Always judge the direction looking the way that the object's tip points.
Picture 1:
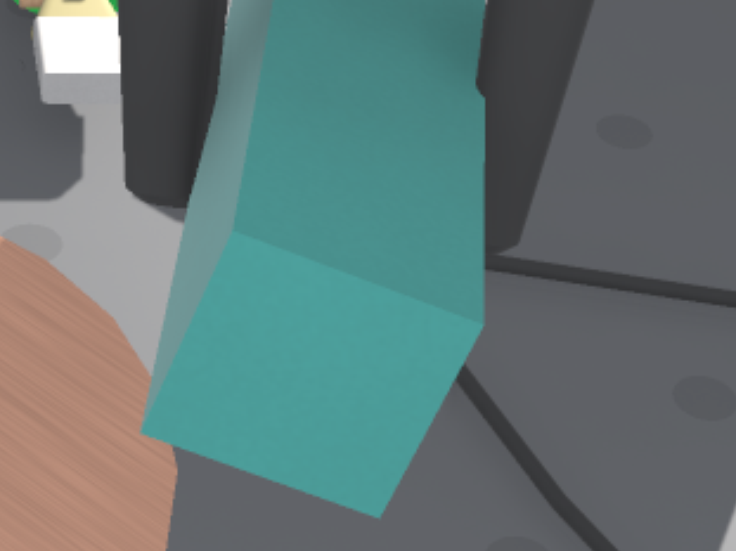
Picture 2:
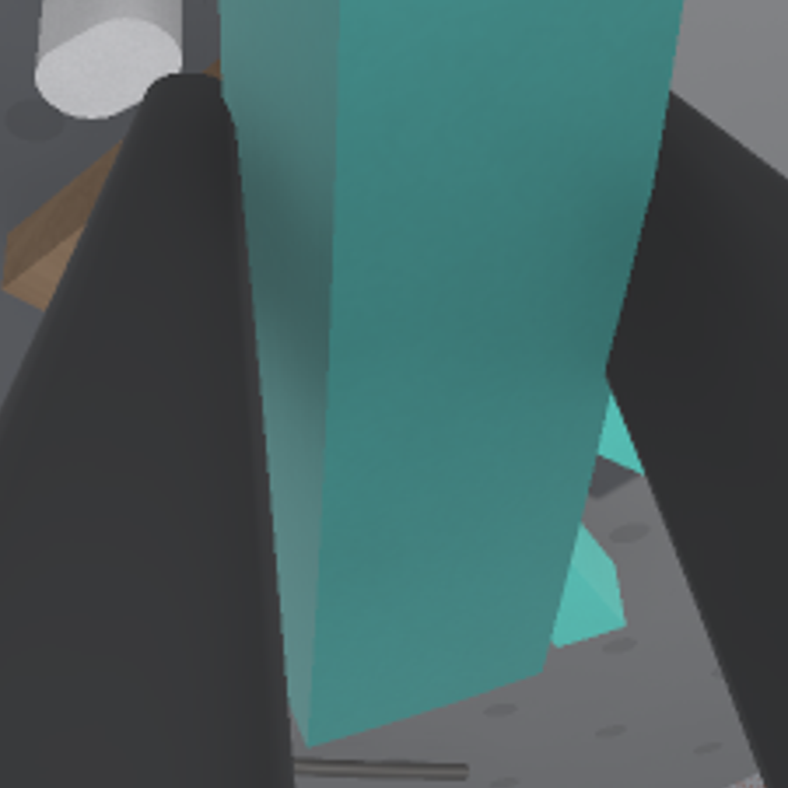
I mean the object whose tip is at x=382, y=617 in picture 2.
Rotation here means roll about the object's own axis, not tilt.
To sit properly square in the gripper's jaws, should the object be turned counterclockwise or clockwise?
Clockwise

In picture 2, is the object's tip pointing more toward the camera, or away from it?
Away
